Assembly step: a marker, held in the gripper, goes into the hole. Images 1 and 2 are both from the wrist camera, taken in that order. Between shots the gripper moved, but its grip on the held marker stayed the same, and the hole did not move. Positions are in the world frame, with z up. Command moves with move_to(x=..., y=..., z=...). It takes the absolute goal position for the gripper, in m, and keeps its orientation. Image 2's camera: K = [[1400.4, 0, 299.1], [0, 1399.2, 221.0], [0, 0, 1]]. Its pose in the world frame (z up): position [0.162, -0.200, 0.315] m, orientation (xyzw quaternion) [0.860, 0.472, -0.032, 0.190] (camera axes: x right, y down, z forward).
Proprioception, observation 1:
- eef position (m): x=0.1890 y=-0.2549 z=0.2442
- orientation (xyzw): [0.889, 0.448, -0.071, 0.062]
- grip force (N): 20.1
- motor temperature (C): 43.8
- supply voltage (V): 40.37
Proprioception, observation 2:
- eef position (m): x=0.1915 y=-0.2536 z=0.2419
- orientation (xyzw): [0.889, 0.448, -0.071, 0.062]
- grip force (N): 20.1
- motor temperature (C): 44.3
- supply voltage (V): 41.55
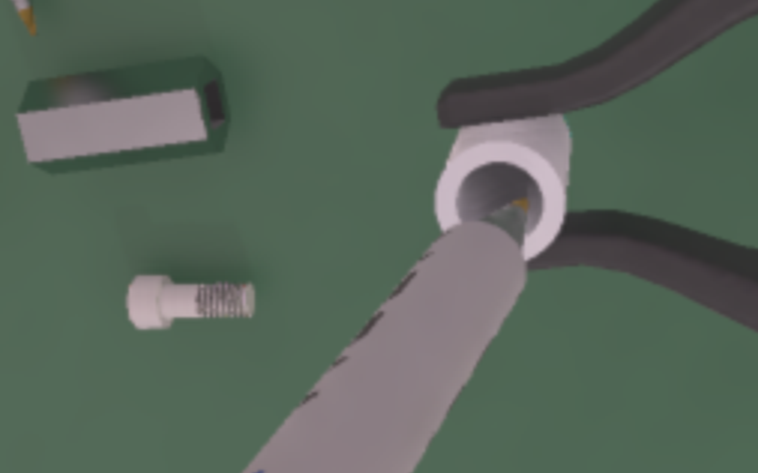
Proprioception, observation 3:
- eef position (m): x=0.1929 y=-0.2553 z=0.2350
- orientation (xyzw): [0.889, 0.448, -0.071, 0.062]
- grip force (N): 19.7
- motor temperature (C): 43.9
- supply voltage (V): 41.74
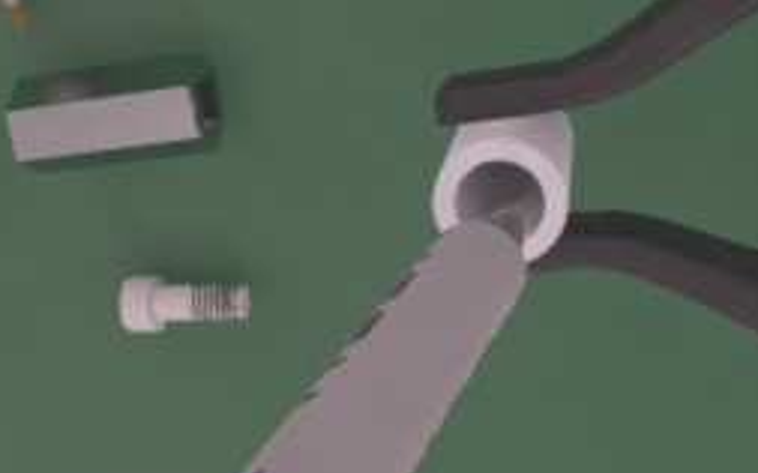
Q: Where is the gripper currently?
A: x=0.1929 y=-0.2553 z=0.2350
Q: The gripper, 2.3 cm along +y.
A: move_to(x=0.1929, y=-0.2323, z=0.2350)
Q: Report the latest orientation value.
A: [0.889, 0.448, -0.071, 0.062]
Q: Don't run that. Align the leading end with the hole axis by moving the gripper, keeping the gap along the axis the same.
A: move_to(x=0.1918, y=-0.2586, z=0.2351)
